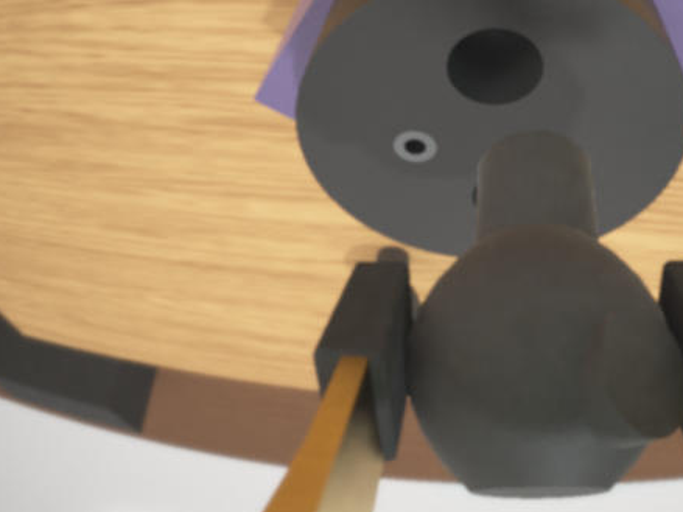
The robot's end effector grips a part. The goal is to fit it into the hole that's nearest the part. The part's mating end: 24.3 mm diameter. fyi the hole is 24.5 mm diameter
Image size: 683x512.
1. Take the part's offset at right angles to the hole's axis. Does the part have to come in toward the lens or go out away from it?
in
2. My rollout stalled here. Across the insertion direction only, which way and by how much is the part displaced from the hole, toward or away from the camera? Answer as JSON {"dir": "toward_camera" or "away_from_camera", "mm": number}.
{"dir": "away_from_camera", "mm": 3.1}
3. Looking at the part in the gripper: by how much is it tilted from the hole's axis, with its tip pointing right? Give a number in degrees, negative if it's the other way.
1
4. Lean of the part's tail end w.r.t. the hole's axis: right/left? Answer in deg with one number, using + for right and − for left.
-1
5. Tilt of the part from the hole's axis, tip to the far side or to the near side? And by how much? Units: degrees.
4° to the near side
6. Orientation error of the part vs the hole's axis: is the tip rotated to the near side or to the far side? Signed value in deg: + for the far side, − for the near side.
-4
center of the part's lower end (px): (534, 165)
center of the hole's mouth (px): (495, 68)
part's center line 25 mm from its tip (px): (537, 268)
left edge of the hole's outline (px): (446, 70)
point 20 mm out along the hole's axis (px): (495, 122)
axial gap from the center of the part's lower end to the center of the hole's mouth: 30.8 mm
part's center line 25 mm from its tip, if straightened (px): (540, 263)
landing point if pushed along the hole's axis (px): (528, 76)
